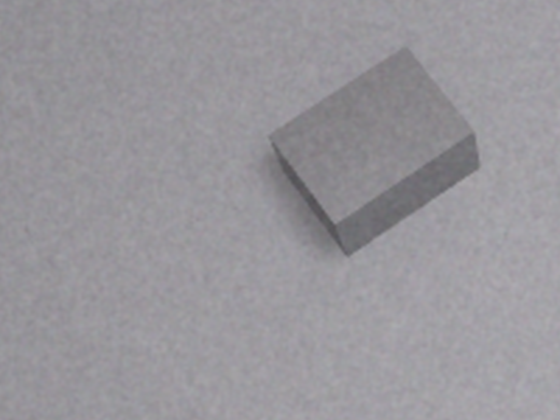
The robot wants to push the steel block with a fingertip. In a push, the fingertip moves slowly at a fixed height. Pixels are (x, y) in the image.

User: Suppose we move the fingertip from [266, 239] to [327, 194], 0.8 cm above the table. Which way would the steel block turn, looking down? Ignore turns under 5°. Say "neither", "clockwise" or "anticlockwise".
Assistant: neither
